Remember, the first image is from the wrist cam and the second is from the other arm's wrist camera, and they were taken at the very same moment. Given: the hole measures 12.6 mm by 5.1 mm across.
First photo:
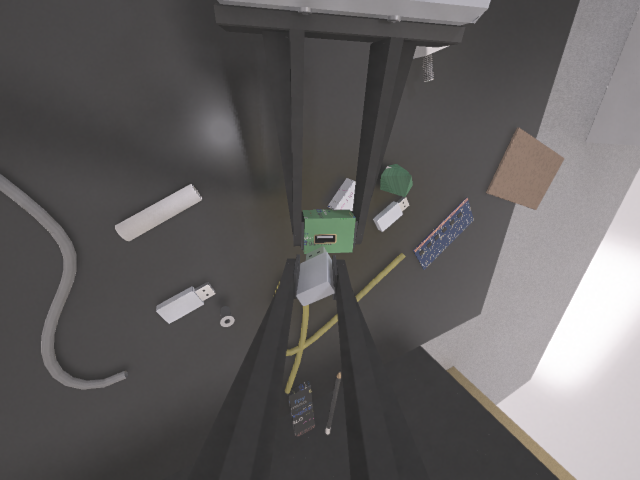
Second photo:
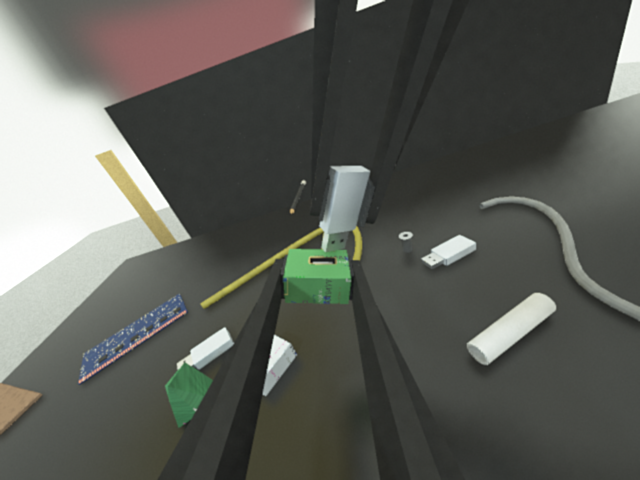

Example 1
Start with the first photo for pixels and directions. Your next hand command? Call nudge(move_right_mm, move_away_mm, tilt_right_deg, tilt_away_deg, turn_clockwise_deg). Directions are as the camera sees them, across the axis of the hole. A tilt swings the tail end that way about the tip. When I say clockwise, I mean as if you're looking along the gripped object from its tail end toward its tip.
nudge(7.5, -6.3, 7, 4, 29)
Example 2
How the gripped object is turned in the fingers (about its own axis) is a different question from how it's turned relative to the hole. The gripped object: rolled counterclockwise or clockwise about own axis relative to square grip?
Counterclockwise
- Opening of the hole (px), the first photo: (325, 238)
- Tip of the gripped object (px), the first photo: (316, 252)
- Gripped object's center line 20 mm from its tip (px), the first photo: (316, 269)
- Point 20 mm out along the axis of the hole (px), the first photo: (330, 254)
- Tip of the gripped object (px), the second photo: (333, 248)
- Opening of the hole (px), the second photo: (322, 260)
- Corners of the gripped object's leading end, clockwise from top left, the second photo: (321, 247), (340, 244), (345, 248), (325, 252)
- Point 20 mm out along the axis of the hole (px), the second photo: (323, 224)
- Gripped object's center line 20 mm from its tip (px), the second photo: (340, 214)
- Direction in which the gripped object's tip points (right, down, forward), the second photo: [-0.15, 0.83, 0.53]
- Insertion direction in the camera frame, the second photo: [-0.02, 0.85, 0.52]
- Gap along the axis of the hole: 2 mm
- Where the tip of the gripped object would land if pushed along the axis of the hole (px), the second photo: (333, 251)
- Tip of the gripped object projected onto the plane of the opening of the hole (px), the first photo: (316, 251)
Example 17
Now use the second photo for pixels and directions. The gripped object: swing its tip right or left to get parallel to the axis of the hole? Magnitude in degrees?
Right, 8°
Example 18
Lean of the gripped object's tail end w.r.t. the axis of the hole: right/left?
Right
